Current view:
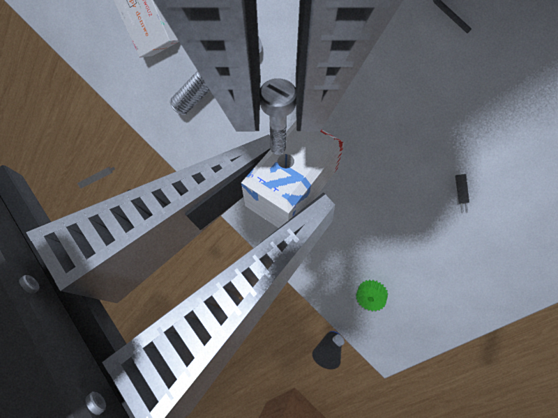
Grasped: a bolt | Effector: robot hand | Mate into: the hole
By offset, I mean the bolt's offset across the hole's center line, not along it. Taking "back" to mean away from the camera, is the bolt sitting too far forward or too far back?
too far forward

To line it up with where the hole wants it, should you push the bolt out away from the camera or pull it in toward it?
Push out

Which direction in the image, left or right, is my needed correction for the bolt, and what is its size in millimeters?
Right, 2 mm

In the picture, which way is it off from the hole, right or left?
left

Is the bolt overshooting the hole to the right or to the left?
left
